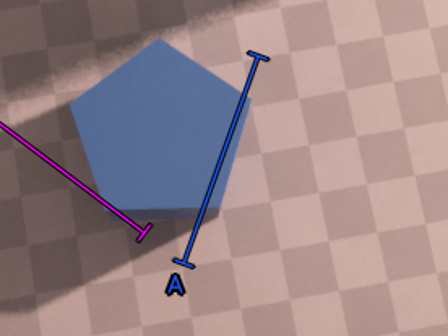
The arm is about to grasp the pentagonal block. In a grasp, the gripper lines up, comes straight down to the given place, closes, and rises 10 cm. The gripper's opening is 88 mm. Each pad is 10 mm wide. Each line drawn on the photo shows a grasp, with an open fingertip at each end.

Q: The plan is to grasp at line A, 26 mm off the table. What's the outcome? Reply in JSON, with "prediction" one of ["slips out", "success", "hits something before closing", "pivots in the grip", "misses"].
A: {"prediction": "success"}
